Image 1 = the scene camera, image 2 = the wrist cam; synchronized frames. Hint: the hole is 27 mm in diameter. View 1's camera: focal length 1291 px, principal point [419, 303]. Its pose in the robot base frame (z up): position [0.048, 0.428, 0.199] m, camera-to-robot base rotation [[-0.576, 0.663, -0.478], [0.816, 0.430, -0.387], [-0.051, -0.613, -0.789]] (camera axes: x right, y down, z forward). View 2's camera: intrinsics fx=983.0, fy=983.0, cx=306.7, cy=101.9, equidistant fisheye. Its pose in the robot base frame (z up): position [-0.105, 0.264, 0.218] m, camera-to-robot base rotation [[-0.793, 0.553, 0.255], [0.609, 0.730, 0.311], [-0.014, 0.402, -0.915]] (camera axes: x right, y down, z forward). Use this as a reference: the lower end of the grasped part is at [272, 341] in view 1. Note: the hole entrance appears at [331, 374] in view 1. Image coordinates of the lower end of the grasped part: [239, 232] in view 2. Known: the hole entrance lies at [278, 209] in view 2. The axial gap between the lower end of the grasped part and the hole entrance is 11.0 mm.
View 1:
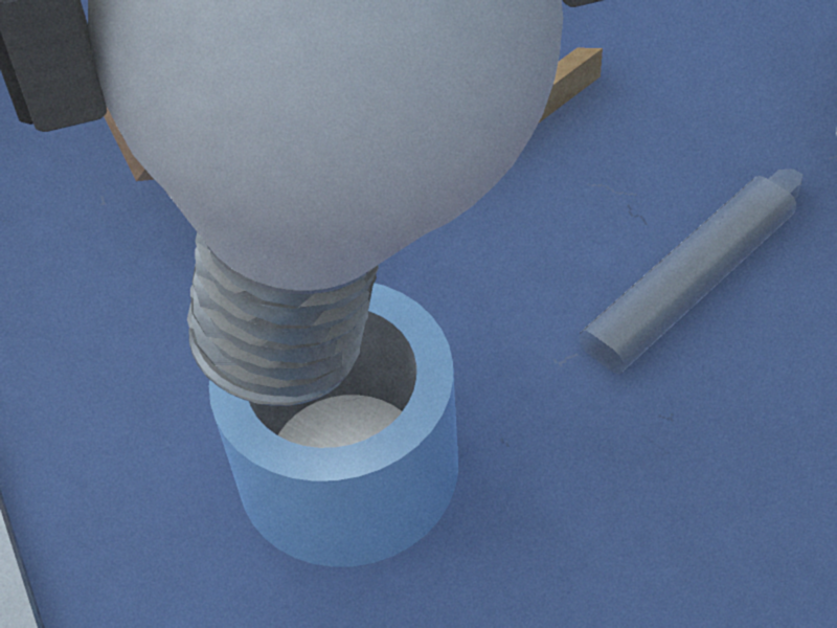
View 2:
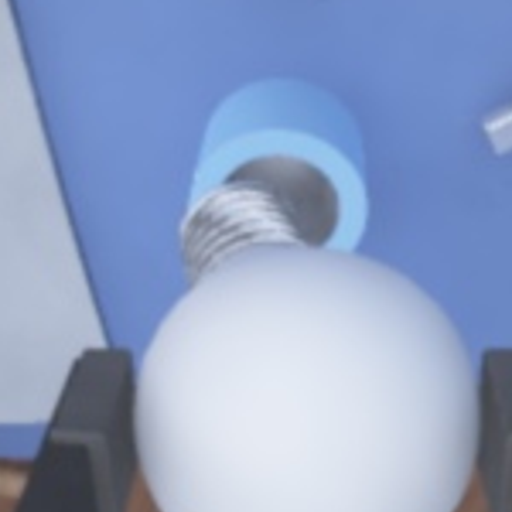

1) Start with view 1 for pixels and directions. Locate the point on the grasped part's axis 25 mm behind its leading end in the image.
[293, 223]

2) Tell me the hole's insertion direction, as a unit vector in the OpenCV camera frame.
[0.05, 0.61, 0.79]

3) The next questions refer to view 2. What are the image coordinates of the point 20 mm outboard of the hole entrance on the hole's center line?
[274, 260]

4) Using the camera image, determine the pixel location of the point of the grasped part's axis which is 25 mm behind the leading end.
[263, 300]

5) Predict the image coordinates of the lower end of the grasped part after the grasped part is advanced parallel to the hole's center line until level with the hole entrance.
[242, 206]

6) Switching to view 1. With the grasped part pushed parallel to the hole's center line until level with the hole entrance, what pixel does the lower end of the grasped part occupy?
[282, 383]

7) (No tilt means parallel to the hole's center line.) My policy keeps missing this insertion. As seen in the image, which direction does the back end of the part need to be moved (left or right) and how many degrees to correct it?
Left, 15 degrees

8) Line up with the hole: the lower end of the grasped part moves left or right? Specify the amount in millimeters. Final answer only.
8 mm right

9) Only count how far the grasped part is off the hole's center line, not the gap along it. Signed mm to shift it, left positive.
-8 mm

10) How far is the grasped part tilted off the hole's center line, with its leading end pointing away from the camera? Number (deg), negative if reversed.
-1

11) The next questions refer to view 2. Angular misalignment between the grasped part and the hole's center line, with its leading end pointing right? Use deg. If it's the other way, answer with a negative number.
-15
